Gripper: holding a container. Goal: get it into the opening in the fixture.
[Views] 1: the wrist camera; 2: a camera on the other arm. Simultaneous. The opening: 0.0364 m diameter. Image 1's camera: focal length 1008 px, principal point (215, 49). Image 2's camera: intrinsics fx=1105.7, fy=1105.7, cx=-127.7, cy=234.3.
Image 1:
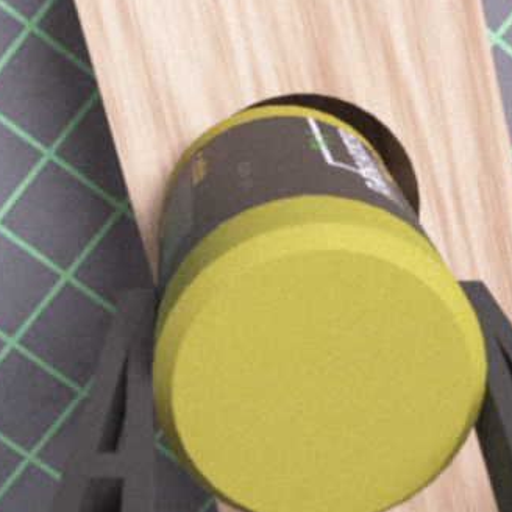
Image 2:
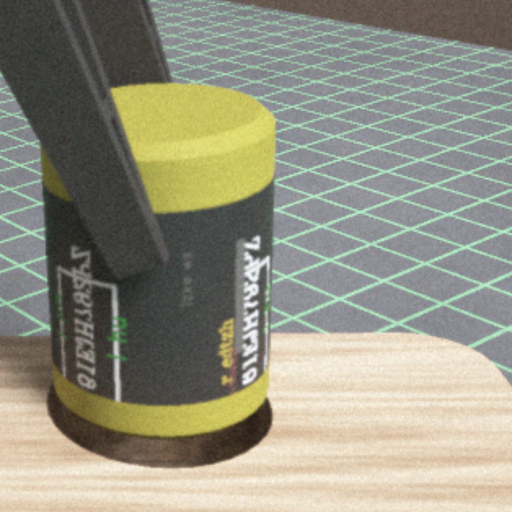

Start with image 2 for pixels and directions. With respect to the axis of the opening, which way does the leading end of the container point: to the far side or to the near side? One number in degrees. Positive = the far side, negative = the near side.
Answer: 0
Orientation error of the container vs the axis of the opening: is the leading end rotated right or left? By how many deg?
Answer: 2° right
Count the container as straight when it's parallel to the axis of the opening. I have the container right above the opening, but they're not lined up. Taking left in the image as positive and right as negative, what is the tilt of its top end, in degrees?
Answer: 2°
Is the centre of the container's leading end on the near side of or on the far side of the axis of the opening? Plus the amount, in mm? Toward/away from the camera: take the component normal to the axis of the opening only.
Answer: 3.7 mm to the far side
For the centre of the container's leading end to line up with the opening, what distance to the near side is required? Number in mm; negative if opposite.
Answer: +3.7
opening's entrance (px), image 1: (300, 211)
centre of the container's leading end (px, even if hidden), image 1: (277, 214)
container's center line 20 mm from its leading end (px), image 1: (291, 271)
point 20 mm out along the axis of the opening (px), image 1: (319, 261)
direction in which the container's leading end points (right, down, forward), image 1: [-0.04, -0.21, 0.98]
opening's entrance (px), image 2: (157, 404)
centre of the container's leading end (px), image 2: (158, 389)
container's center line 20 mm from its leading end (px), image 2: (157, 281)
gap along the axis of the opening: 0.7 mm
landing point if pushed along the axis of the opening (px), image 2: (158, 392)
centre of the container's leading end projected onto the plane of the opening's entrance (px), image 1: (276, 213)
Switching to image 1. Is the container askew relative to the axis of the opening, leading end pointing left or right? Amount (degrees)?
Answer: 1° right
